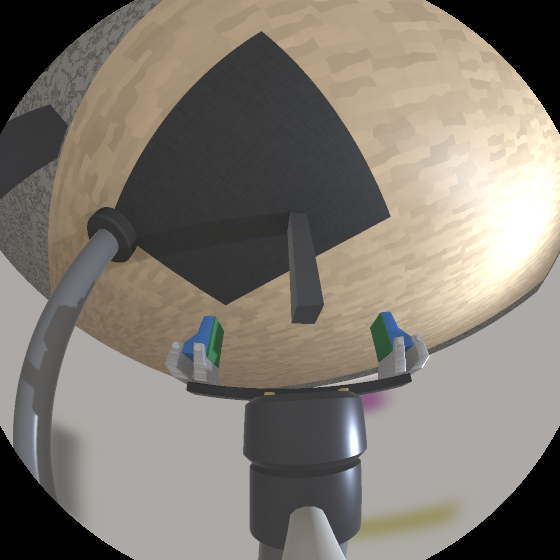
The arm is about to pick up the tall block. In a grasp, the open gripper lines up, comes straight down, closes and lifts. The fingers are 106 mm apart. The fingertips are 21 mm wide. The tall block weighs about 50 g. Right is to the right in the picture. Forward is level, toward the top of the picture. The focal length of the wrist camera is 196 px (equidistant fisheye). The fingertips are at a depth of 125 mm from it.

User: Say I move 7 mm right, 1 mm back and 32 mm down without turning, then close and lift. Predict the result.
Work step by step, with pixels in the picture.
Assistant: Open fingertips: [236, 289] and [370, 286]
Their height above the table: 99 mm
Way in: clear.
The fingers overlap it by 21 mm from their tips.
Width at the pads: 20 mm
Once gripped, the pads press on it head-on.
Weight: about 50 g
Center of mass: [300, 257], 6 mm horizontally from the middle of where it's gripped
The pads can hold that.
Answer: It's held firmly, and lifts cleanly.

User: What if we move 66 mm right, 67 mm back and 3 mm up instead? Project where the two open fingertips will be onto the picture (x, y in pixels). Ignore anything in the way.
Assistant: [307, 361] and [403, 350]

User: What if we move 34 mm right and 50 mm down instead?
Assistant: [273, 271] and [391, 270]

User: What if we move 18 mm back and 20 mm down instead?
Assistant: [230, 313] and [361, 310]

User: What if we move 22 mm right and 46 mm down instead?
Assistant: [257, 274] and [381, 272]
